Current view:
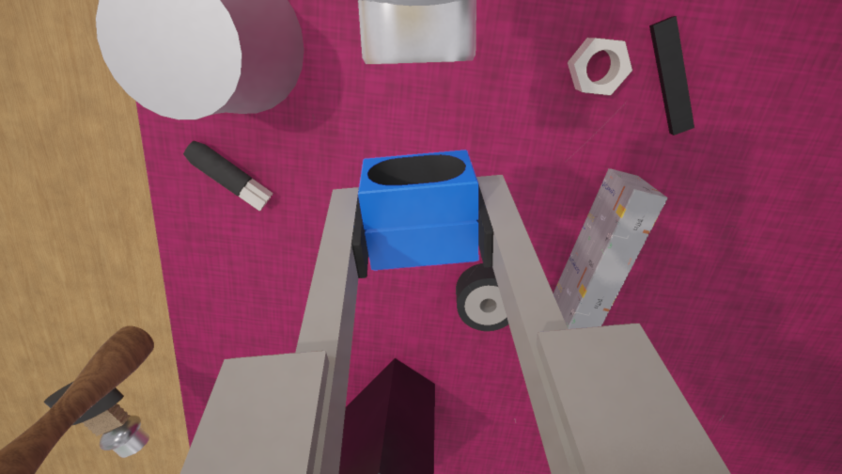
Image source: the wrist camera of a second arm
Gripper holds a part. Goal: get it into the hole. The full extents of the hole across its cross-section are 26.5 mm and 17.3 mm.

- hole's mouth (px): [416, 169]
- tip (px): [419, 62]
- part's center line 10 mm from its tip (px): [418, 14]
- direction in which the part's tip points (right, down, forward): [0.03, 0.93, 0.38]
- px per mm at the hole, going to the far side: 1.6
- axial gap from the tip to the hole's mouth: 27.1 mm
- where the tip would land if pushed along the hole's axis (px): [427, 168]
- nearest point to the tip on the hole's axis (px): [407, 63]
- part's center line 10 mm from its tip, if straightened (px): [415, 14]
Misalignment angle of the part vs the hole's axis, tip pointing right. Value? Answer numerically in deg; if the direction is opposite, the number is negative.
-3
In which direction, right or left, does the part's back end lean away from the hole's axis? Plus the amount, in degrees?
right, 3 degrees
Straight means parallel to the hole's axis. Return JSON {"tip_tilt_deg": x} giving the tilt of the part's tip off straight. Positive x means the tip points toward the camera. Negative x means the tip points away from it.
{"tip_tilt_deg": 12}
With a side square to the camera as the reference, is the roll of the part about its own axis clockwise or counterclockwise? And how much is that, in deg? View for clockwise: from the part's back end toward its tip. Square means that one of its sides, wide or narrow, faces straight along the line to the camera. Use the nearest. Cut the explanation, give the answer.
counterclockwise, 4 degrees
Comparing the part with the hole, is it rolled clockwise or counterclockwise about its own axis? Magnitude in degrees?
counterclockwise, 2 degrees
